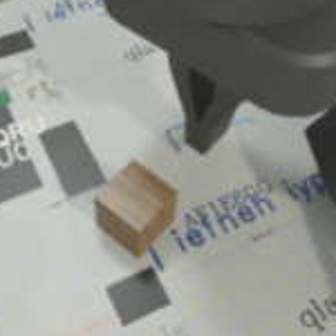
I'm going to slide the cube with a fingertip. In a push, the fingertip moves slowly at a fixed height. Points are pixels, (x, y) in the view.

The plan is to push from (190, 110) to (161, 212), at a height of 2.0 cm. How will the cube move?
It slides, and turns clockwise by about 25° (seen from above).

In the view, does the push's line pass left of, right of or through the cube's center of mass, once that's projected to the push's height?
Right of it

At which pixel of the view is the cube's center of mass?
(135, 208)
